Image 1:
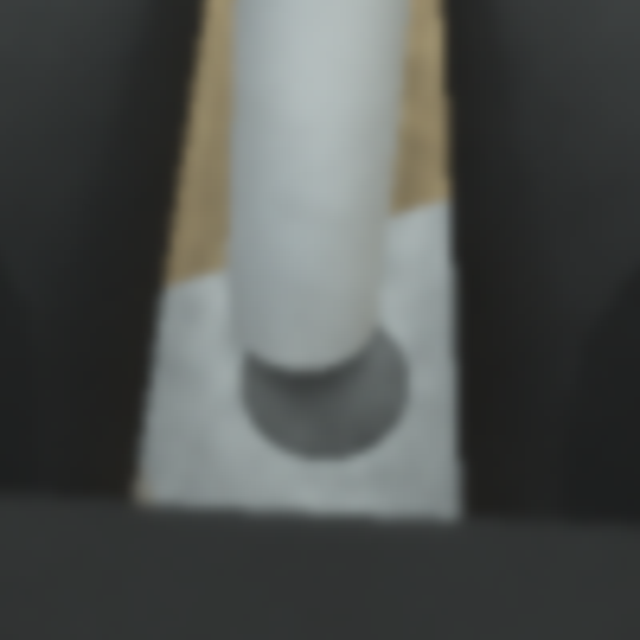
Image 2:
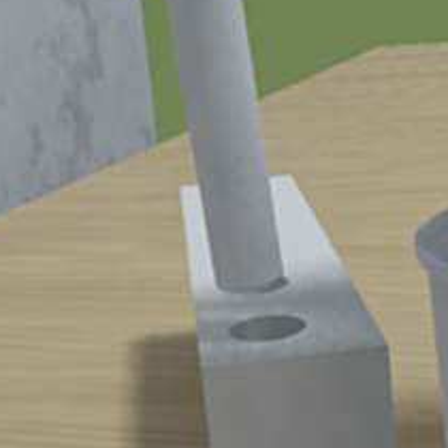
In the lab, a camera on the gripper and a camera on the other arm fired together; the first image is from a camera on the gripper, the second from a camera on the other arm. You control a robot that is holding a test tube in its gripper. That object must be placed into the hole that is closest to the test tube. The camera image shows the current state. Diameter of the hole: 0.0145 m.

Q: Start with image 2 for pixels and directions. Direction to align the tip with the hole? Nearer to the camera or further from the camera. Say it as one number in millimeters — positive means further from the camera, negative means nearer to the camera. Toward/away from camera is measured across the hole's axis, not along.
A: 1.5

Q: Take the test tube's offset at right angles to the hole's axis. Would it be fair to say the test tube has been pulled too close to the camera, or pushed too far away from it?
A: pulled

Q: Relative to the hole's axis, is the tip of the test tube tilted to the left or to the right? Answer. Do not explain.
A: right

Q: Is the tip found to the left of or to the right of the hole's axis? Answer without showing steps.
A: left

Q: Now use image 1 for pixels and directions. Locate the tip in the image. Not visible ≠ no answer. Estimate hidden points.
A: (303, 308)

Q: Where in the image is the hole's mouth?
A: (324, 381)

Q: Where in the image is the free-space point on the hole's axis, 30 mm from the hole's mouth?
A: (338, 194)

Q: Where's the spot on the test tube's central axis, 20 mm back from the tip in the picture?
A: (312, 165)

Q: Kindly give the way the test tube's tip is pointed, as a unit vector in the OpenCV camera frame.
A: [-0.05, 0.71, 0.70]

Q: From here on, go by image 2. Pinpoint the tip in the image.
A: (250, 282)

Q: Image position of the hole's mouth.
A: (267, 328)

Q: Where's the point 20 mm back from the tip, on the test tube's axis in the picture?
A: (232, 174)

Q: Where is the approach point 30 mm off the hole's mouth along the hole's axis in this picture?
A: (251, 167)

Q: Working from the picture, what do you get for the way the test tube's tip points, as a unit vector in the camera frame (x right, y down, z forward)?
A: [0.14, 0.95, 0.26]

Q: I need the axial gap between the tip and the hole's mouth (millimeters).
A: 9.4

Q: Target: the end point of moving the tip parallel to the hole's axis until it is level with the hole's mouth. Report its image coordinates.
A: (255, 331)

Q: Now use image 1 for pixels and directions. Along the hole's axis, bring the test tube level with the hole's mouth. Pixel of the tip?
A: (300, 363)
